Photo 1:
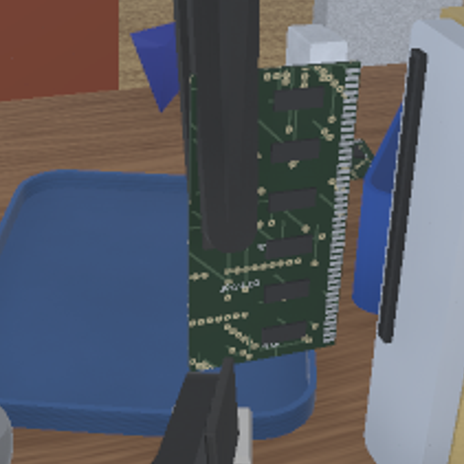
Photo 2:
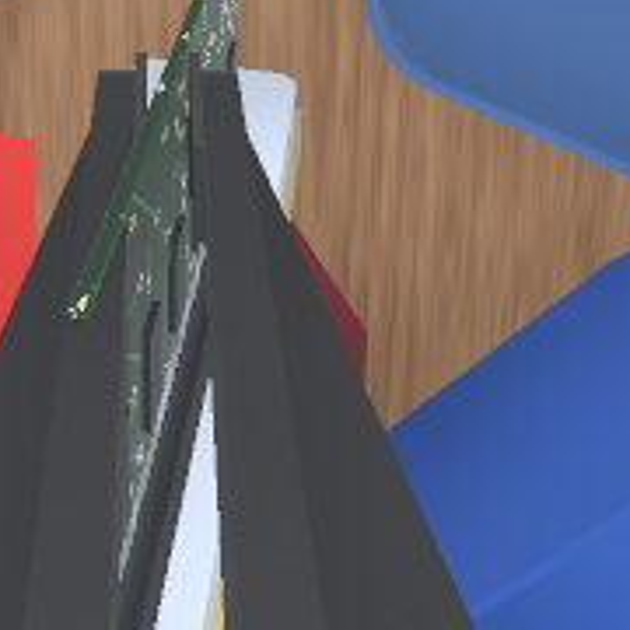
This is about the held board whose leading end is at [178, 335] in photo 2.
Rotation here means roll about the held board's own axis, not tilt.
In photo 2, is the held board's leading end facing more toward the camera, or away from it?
away
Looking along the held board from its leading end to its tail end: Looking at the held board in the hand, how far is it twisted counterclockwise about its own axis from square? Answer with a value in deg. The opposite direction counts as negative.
12
